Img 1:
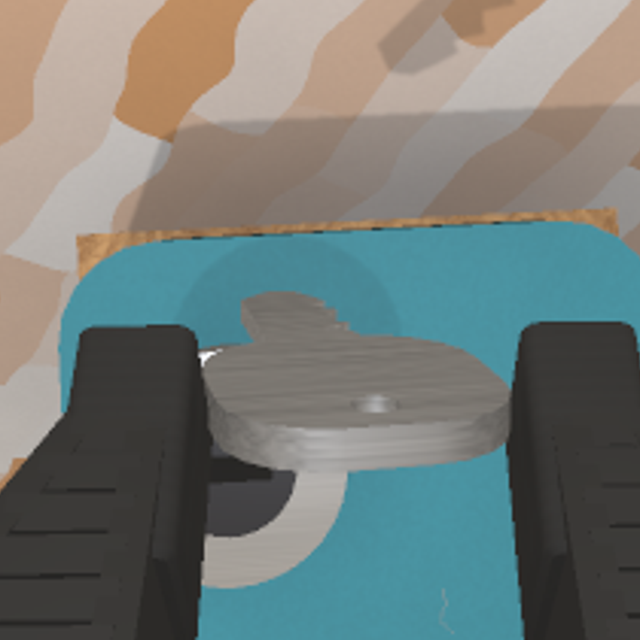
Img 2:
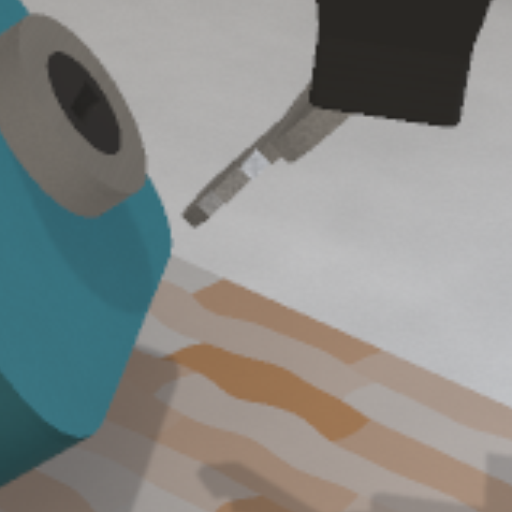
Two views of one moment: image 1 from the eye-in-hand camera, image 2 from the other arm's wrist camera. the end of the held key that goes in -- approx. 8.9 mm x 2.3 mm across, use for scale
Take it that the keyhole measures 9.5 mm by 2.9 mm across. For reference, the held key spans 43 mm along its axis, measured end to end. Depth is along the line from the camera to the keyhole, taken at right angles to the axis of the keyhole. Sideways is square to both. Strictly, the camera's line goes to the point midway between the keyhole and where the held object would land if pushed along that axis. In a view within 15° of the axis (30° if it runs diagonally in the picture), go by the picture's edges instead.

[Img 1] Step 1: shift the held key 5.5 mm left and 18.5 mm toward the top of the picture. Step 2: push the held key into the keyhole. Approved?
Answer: No. That move goes the wrong way. Swing the held key's tail end 12 degrees left and 11 degrees toward the top of the picture, pivoting on its leading end. Twist it 3 degrees counterclockwise, as seen from its tail end. Move the held key 5.5 mm left and 18.5 mm toward the bottom of the picture. Then slide it straight in.
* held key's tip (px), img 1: (278, 302)
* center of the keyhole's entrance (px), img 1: (228, 469)
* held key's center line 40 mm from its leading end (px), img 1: (380, 431)
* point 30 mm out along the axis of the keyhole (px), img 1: (210, 537)
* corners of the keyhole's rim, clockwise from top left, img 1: (183, 458), (271, 453), (272, 479), (184, 485)
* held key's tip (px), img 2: (190, 216)
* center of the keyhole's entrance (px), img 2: (84, 103)
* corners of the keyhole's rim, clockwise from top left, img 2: (85, 81), (99, 99), (84, 126), (70, 107)
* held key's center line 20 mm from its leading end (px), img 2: (293, 126)
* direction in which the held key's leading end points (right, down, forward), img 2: [-0.63, 0.42, 0.66]
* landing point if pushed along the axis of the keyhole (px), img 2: (159, 236)
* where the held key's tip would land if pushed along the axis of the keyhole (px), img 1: (279, 298)
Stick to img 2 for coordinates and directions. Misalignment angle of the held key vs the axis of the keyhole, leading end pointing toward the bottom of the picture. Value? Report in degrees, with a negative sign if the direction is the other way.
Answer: 8
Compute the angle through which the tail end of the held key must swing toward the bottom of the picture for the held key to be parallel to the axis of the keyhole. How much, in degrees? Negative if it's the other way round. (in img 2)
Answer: 8
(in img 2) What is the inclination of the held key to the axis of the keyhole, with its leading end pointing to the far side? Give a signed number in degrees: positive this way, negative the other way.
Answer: 14
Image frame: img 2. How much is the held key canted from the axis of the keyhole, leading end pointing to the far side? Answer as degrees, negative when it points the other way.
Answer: 14
